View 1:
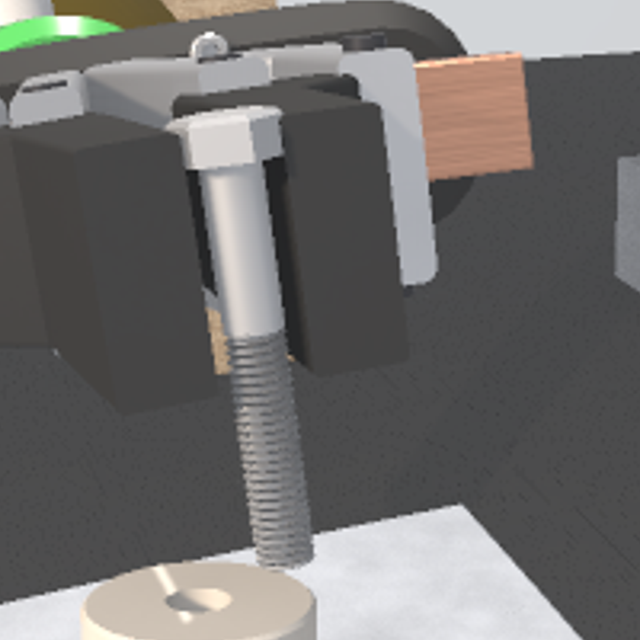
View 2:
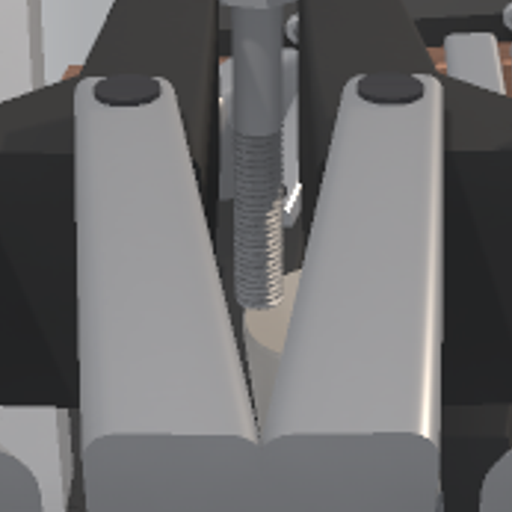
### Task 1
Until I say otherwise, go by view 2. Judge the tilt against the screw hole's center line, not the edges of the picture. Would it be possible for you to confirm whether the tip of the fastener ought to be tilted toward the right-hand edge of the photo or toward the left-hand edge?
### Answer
It ought to be tilted toward the right-hand edge.
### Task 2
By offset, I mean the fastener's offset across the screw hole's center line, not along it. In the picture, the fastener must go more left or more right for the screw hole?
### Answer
More right
